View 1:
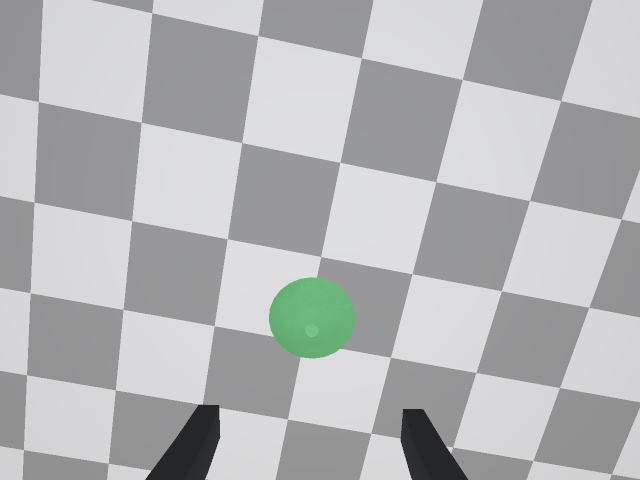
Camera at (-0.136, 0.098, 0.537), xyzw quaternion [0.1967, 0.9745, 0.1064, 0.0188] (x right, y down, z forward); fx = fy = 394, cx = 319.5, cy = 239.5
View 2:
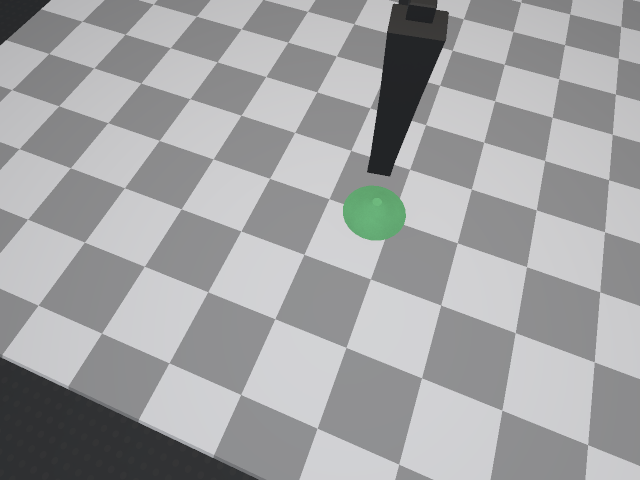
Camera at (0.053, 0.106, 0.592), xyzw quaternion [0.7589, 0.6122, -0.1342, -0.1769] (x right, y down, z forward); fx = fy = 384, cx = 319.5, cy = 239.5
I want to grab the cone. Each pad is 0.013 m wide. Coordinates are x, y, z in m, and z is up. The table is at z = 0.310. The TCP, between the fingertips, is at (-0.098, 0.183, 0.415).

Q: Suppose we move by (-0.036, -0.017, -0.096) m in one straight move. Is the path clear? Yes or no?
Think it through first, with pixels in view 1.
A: Path of the gripper's tip: (310, 423) to (360, 266)
Height above the table: 0.105 m to 0.009 m
Nothing is in the way.
Answer: Yes

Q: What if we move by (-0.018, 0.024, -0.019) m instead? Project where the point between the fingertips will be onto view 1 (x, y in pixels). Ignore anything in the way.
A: (375, 423)

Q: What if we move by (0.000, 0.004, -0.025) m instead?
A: (316, 390)

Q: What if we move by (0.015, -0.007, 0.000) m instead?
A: (264, 422)

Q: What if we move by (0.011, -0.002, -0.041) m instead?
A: (287, 367)
